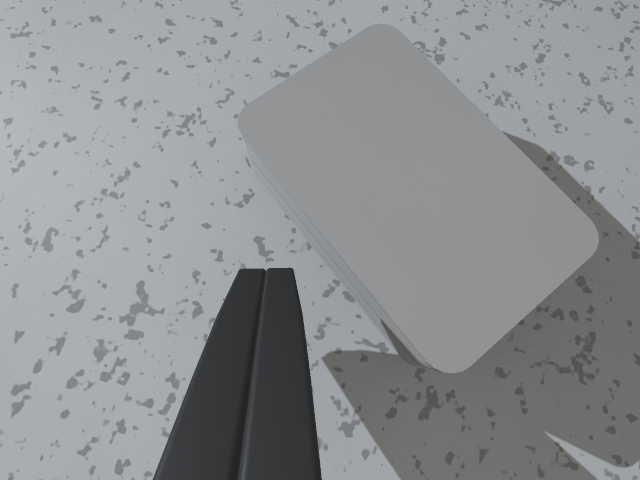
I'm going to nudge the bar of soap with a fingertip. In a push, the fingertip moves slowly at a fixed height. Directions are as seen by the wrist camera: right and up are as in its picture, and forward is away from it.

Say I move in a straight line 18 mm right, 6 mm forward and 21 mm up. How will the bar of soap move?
It slides, and turns clockwise by about 10° (seen from above).

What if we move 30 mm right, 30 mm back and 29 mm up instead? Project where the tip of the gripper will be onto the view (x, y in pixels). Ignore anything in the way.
[426, 139]

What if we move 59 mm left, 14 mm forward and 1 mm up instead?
[66, 279]
